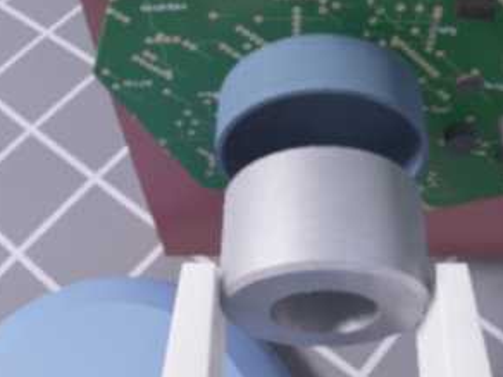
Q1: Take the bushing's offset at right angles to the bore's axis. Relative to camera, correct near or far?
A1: Near
